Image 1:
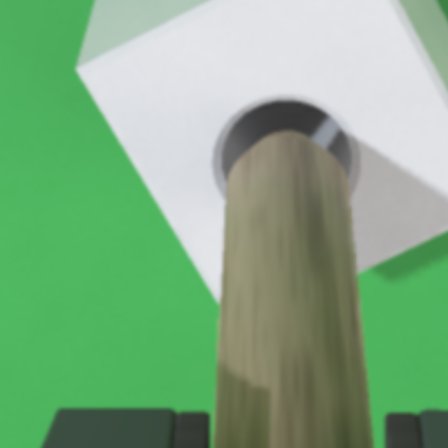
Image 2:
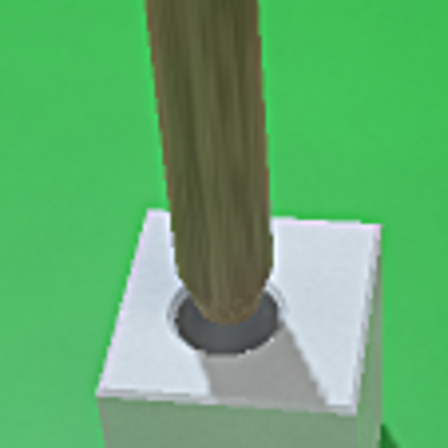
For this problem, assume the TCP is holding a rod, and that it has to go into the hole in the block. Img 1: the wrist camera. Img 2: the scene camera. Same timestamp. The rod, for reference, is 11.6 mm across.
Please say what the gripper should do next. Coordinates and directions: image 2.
It's lined up and straight, so push it straight in.
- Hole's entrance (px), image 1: (286, 163)
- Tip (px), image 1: (286, 165)
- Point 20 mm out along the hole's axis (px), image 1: (287, 253)
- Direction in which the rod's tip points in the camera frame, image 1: [-0.02, -0.34, 0.94]
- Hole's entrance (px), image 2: (227, 312)
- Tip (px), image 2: (228, 303)
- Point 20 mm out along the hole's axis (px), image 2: (215, 190)
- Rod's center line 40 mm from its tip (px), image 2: (204, 39)
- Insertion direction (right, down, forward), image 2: [0.03, 0.71, 0.70]
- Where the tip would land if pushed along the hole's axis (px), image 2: (229, 310)
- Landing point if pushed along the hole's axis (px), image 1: (286, 160)
